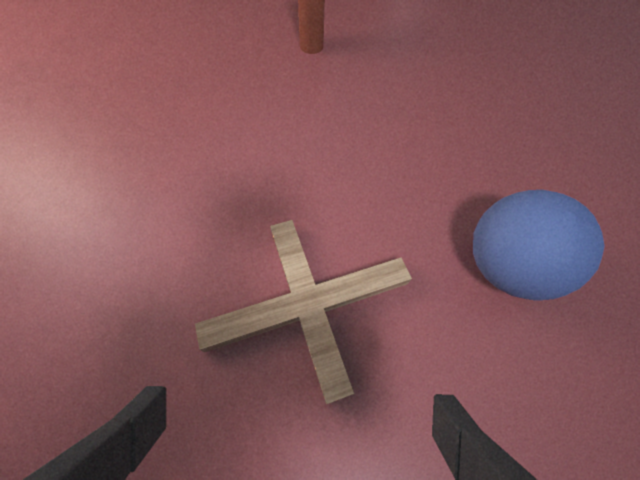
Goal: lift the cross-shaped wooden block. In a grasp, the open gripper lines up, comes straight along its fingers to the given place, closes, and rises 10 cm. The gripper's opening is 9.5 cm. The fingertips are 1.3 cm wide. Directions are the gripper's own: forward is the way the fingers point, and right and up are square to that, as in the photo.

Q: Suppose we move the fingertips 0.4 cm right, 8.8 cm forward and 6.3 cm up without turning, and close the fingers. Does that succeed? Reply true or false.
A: false

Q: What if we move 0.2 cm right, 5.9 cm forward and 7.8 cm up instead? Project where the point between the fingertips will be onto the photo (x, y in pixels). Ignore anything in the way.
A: (313, 203)

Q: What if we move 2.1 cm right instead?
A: (359, 413)

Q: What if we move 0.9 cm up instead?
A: (300, 385)

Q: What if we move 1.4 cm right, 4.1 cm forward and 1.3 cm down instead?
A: (332, 391)

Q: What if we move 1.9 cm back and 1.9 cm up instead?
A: (298, 384)

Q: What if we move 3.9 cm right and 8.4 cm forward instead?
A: (371, 336)

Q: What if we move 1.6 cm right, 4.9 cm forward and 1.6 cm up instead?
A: (339, 326)
